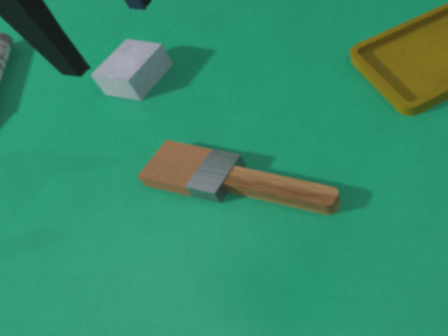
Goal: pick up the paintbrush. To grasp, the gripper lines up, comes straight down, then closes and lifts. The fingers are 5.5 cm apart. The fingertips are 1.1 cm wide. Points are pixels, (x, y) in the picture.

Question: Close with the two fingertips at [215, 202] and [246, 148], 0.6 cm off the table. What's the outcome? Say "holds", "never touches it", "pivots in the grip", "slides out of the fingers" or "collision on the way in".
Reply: holds
